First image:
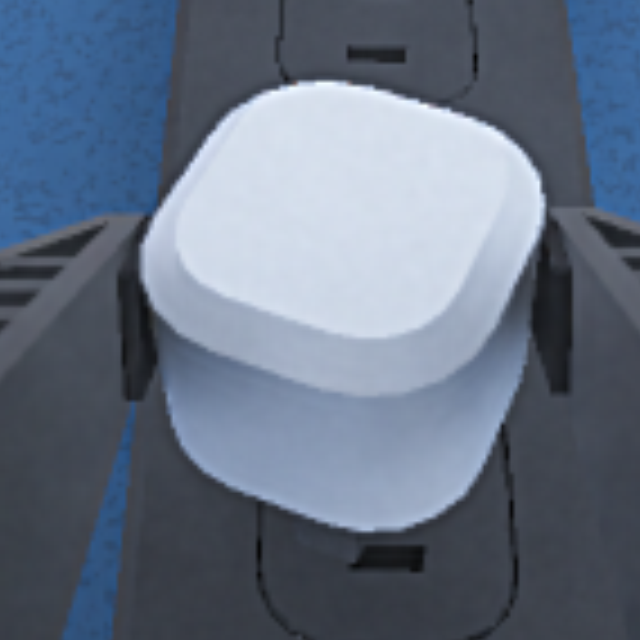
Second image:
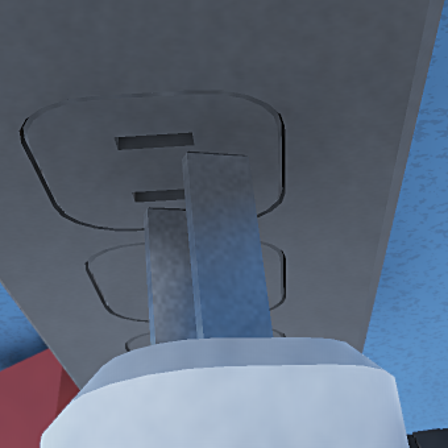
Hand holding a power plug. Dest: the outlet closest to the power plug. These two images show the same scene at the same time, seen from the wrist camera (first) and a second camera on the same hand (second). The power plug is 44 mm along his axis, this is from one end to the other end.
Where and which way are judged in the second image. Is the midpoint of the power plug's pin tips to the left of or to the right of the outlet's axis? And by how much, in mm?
3 mm right
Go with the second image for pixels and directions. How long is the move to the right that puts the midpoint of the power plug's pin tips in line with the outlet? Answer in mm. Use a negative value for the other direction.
-3
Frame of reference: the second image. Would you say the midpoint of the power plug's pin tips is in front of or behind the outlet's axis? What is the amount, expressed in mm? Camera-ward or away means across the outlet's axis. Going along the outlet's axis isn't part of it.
1 mm in front
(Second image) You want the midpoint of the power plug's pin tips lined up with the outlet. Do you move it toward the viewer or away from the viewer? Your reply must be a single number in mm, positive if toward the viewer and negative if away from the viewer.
-1
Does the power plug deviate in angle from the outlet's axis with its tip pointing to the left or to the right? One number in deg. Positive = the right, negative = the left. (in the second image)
-4
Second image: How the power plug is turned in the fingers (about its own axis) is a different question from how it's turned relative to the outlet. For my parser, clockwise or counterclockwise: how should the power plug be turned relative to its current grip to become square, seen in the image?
counterclockwise
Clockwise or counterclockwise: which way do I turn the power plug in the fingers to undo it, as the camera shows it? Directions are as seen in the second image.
counterclockwise
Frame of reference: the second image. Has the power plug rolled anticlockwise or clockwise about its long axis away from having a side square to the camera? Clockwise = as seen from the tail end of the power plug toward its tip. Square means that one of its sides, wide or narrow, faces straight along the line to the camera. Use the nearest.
clockwise
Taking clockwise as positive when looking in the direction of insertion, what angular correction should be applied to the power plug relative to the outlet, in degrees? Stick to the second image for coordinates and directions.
-24°
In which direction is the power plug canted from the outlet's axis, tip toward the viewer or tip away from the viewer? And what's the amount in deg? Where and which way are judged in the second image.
0 deg
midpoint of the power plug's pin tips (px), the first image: [355, 494]
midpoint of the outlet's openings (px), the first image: [386, 500]
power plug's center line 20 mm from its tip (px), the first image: [350, 379]
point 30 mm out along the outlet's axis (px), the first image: [410, 321]
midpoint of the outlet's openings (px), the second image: [161, 169]
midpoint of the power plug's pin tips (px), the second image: [193, 183]
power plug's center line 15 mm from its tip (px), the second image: [207, 337]
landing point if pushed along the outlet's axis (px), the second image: [193, 165]
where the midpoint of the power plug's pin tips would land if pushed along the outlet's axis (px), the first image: [354, 504]
